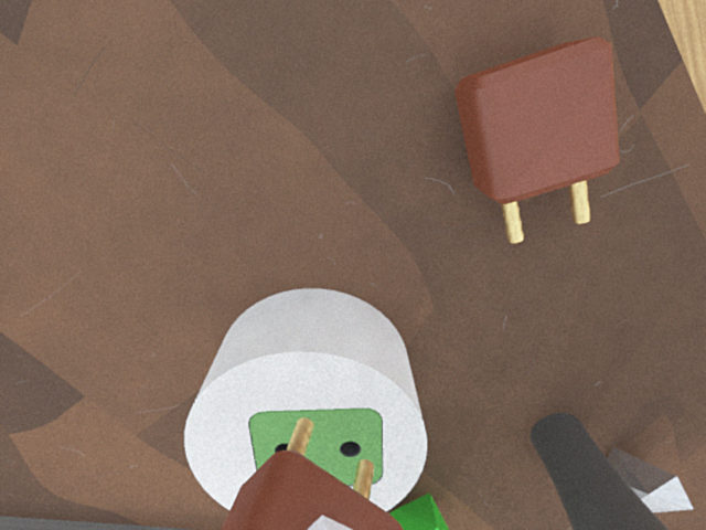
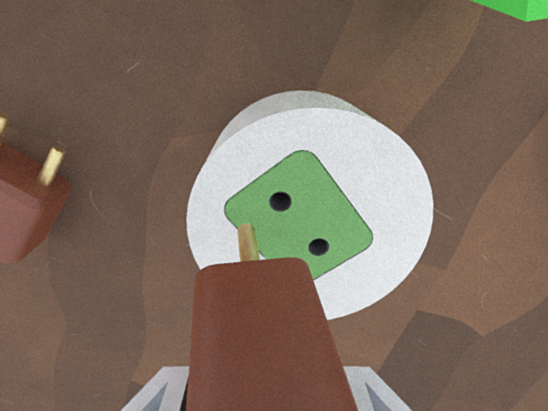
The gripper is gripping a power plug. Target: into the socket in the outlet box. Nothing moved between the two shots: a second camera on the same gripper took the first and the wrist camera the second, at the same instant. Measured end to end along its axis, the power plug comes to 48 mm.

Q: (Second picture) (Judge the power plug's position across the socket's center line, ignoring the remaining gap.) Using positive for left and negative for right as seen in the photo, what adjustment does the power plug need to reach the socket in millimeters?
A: -15.0 mm
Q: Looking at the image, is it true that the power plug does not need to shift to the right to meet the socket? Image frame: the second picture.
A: No
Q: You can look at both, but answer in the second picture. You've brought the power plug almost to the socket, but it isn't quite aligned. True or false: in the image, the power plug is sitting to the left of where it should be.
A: True
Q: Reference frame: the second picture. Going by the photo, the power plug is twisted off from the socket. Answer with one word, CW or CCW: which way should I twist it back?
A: CCW
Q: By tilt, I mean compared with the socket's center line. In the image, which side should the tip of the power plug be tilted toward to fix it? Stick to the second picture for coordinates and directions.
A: Right
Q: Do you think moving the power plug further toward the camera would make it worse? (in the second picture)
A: No
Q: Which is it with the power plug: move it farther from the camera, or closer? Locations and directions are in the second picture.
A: Move it closer to the camera, 2.8 mm.
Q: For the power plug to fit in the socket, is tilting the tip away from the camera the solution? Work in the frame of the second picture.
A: Yes
